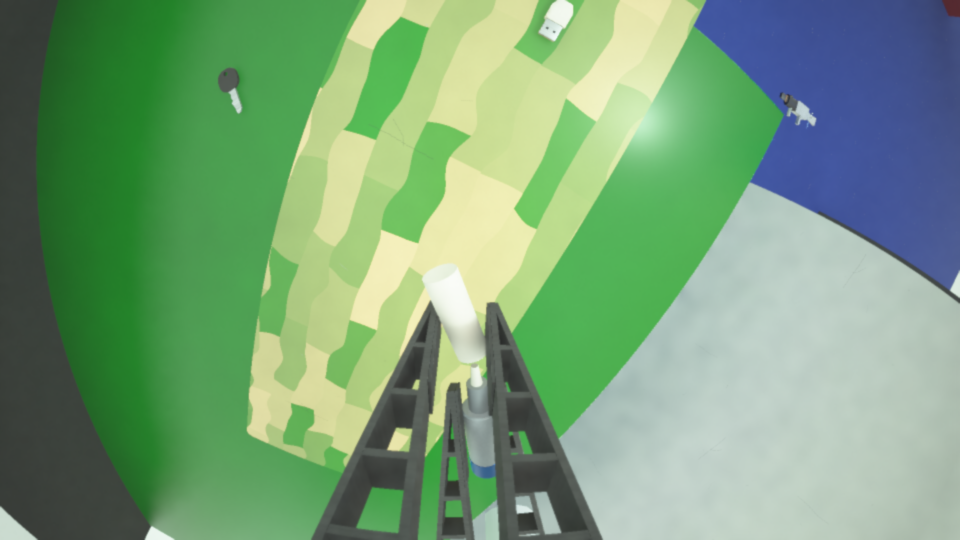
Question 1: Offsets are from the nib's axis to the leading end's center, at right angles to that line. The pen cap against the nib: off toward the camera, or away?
away
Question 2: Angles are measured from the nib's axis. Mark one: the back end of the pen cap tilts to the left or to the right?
left
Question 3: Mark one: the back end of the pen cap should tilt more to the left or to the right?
right
